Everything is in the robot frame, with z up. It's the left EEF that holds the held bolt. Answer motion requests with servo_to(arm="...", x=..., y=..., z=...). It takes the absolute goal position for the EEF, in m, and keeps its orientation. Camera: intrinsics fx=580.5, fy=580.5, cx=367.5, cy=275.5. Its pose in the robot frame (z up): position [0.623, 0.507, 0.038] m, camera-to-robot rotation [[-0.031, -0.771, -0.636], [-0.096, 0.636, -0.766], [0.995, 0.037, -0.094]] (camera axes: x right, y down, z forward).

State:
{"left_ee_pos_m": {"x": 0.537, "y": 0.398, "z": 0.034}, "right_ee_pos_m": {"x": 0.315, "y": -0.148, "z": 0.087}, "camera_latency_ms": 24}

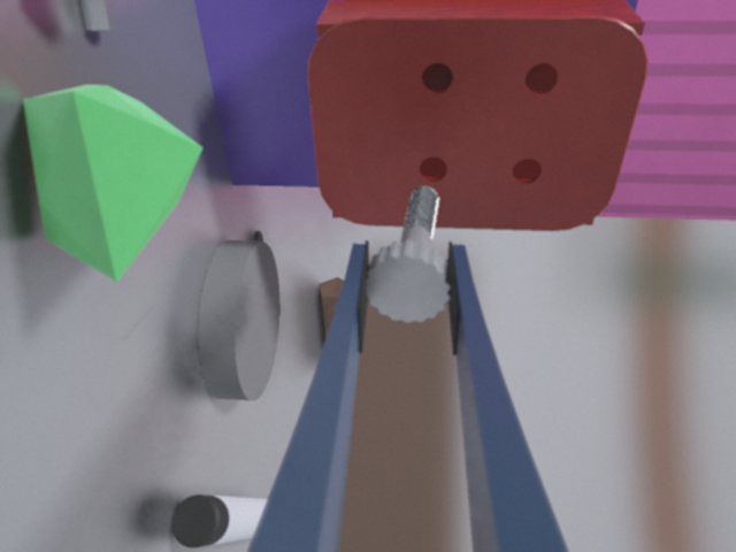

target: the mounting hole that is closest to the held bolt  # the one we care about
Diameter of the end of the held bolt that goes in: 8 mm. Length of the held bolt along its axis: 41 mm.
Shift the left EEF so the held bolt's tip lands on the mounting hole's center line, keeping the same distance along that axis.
servo_to(arm="left", x=0.535, y=0.398, z=0.036)
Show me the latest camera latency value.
24 ms
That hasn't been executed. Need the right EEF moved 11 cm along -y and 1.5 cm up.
servo_to(arm="right", x=0.315, y=-0.258, z=0.102)
